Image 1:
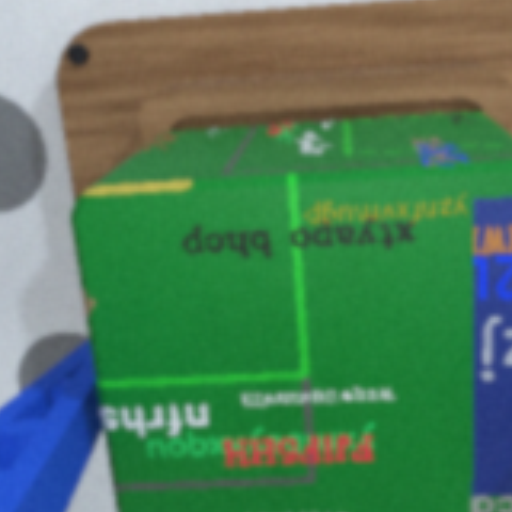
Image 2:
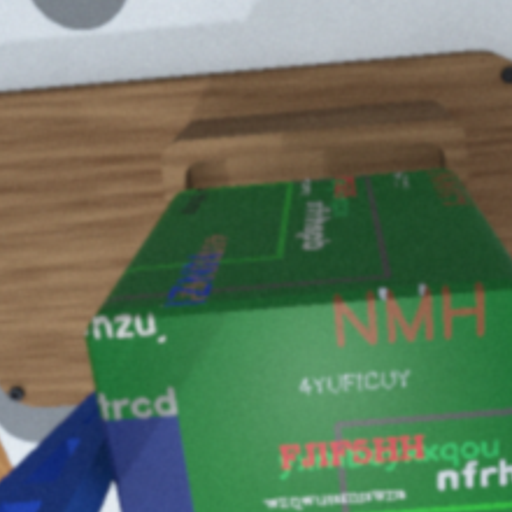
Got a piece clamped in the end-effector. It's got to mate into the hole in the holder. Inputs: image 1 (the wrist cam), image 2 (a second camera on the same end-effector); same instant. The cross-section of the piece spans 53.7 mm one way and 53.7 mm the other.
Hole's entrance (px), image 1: (331,263)
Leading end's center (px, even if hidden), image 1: (329,289)
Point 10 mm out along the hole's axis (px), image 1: (331,278)
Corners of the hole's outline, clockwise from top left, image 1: (164,117), (486,96), (483,395), (198,407)
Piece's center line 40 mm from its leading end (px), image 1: (325,381)
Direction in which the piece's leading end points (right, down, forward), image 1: [0.05, -0.38, 0.92]
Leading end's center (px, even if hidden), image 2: (325,310)
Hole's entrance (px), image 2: (324,272)
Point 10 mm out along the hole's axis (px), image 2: (324,293)
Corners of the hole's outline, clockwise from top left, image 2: (181,162), (444,139), (454,372), (215,390)
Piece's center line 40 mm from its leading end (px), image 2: (327,450)
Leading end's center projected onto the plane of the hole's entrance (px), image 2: (325,272)
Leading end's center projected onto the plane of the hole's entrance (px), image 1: (330,262)

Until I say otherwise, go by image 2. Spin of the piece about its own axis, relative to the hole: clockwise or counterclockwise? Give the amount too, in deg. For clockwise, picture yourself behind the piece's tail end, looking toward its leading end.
0°

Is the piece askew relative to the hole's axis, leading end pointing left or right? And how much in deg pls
0°

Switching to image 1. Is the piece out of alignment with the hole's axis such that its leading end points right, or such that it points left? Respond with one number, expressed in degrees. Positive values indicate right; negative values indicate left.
0

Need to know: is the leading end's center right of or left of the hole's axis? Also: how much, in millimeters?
Left, 0.3 mm

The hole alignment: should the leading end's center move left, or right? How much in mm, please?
Right, 0.3 mm
